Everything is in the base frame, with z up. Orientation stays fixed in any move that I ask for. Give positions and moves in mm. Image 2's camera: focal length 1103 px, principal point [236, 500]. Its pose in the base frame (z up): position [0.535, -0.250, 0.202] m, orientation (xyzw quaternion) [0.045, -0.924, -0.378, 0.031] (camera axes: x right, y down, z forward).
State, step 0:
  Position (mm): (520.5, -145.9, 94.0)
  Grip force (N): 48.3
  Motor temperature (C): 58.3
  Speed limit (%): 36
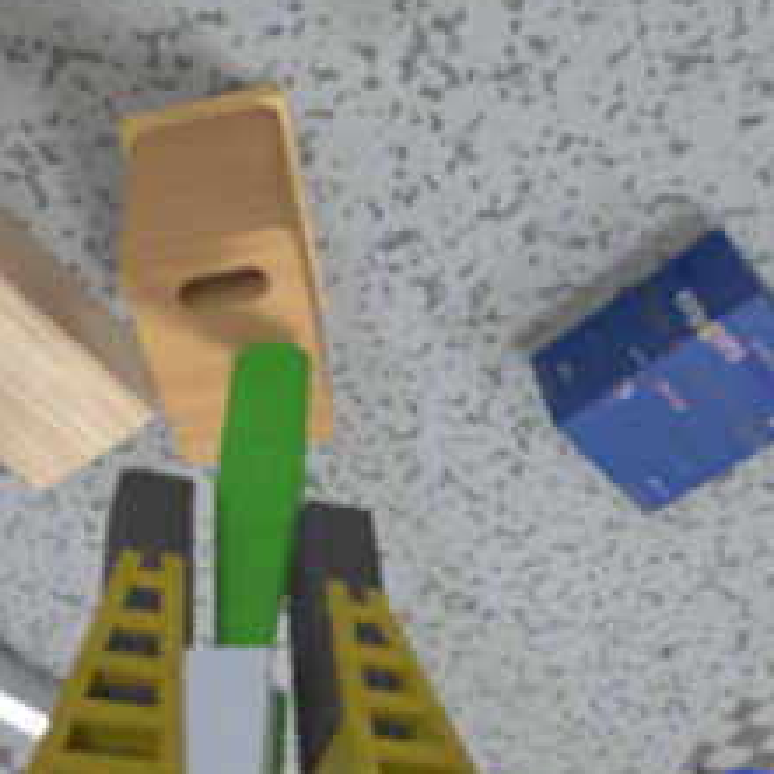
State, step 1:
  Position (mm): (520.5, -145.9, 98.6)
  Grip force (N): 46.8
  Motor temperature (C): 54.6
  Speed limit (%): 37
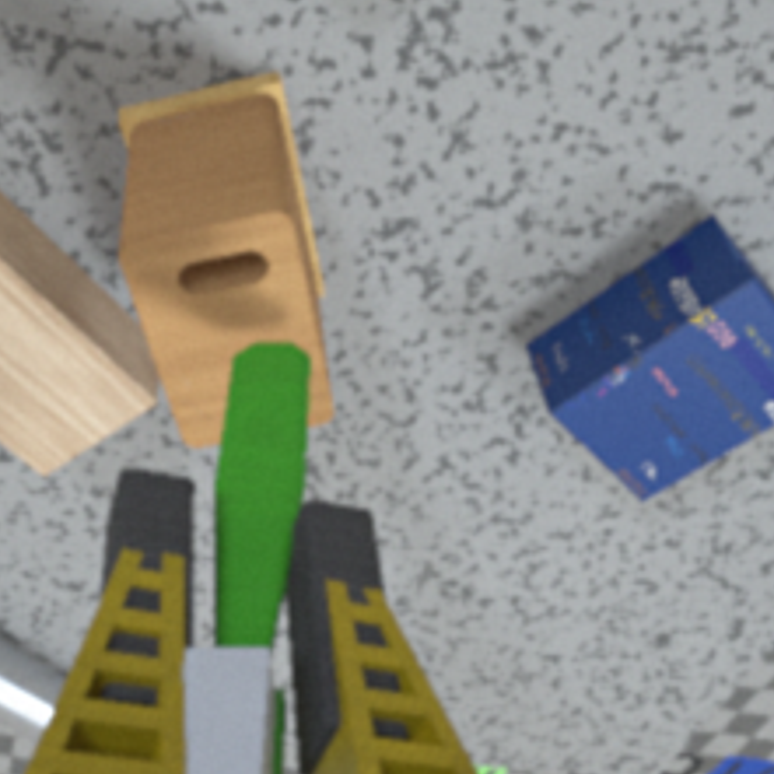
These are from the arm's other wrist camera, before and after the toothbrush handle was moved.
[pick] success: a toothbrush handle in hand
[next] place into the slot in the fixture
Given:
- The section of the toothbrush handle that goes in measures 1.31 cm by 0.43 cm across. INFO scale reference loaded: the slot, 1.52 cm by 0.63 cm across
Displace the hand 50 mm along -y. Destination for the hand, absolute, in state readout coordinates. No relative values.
(520.5, -195.9, 98.6)

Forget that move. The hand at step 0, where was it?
(520.5, -145.9, 94.0)
